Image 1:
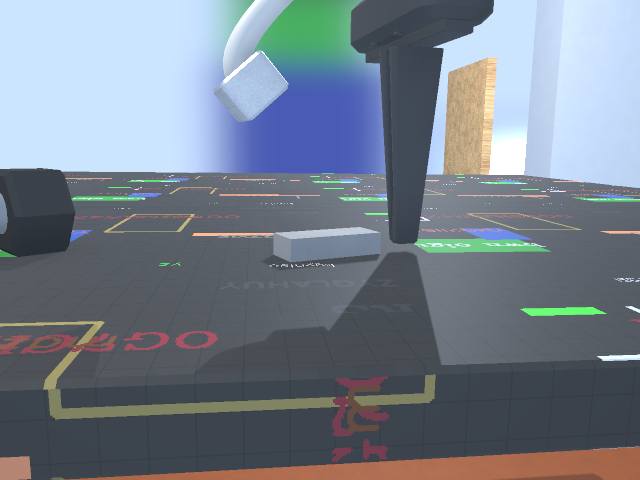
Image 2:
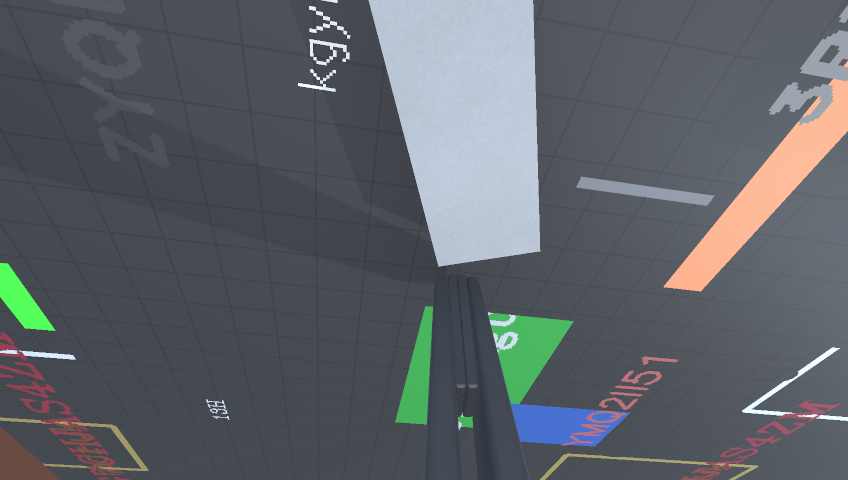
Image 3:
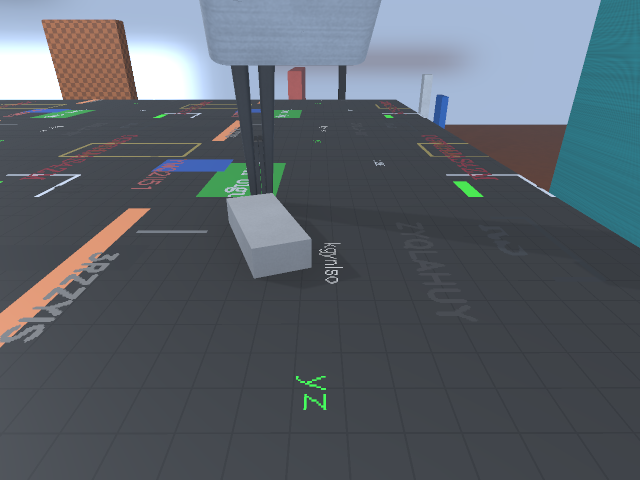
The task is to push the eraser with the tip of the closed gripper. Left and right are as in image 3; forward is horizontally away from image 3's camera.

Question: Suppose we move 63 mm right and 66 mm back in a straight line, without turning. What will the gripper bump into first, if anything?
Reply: The eraser
